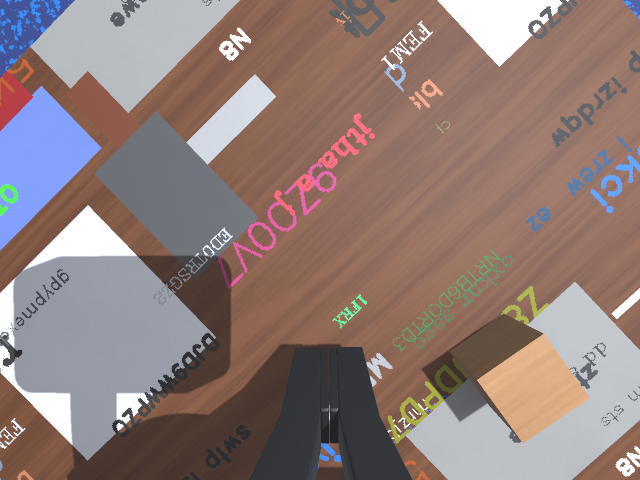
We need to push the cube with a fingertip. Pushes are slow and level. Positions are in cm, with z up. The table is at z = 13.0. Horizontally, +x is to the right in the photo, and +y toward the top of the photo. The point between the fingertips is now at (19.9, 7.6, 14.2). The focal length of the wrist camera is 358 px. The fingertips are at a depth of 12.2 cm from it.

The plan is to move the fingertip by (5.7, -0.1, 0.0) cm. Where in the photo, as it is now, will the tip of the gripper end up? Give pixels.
(496, 367)

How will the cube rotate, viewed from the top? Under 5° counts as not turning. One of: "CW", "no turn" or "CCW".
CW

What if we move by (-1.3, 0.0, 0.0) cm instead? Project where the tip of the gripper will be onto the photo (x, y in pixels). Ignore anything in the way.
(290, 362)

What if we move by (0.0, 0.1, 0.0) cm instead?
(328, 361)

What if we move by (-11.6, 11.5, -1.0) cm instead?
(7, 36)

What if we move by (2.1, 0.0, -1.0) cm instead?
(386, 352)
